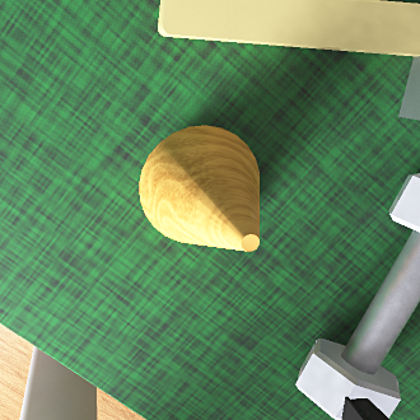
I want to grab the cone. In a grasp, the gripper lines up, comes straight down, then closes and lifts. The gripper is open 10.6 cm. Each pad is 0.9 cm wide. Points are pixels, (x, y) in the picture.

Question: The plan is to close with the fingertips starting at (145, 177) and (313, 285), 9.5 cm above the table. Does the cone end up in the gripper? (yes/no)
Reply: yes
